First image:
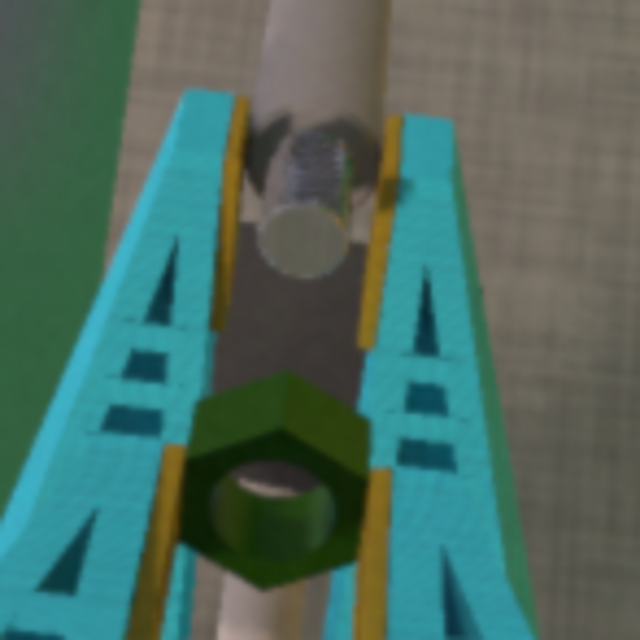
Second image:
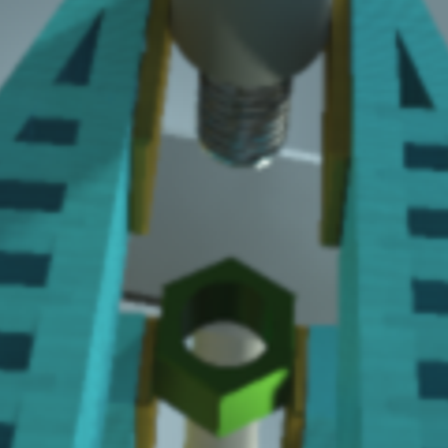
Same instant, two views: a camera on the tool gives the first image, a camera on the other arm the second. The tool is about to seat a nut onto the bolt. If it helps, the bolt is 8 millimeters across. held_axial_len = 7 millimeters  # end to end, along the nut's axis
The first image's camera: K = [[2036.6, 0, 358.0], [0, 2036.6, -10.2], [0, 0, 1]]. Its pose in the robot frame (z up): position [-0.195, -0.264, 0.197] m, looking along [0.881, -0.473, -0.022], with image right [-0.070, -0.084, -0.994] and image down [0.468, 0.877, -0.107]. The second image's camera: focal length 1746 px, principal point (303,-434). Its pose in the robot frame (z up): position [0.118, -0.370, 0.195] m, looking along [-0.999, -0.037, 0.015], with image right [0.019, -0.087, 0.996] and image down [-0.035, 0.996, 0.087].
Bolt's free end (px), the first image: (303,242)
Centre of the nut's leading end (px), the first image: (279,449)
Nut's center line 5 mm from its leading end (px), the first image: (274,494)
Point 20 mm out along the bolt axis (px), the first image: (286,386)
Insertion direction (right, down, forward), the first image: [0.04, -0.44, 0.90]
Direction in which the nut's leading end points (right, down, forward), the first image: [0.04, -0.44, 0.90]
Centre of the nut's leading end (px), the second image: (227,322)
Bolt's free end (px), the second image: (241,131)
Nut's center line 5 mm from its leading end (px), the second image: (224,353)
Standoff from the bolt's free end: 29 mm
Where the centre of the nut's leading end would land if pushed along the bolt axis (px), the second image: (241,117)
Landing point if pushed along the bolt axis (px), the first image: (305,228)

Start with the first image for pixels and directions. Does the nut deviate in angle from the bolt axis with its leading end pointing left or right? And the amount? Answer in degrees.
0°

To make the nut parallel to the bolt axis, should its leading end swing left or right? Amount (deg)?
0°

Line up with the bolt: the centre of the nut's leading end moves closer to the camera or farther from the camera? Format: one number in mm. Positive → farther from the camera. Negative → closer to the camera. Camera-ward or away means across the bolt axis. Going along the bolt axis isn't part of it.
+1

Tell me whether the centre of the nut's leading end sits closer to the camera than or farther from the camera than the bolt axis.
Closer
